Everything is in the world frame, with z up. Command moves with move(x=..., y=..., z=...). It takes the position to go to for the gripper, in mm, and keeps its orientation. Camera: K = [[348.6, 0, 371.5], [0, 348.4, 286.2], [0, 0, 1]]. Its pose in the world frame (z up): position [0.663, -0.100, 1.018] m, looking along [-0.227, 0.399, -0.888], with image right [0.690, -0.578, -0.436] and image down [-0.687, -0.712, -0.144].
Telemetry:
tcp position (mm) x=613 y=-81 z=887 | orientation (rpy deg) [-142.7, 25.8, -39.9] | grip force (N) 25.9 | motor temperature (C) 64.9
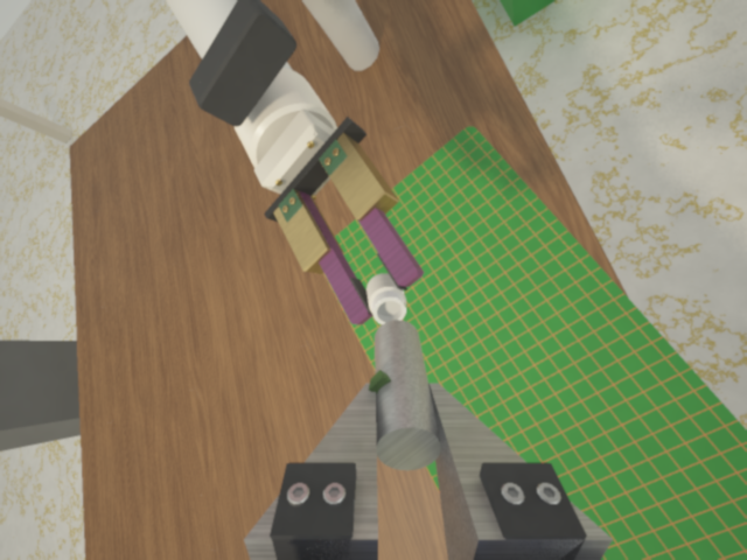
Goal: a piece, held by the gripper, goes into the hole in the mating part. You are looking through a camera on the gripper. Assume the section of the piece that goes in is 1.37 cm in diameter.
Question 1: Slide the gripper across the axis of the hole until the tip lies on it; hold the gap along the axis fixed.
move(x=610, y=-83, z=885)
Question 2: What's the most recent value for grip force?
25.9 N
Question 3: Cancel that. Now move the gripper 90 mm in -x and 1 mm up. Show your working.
Now at x=613 y=-81 z=887
Move by x=-90 y=0 z=1
x: 613 - 90 = 523
y: -81 + 0 = -81
z: 887 + 1 = 888
Final answer: move(x=523, y=-81, z=888)
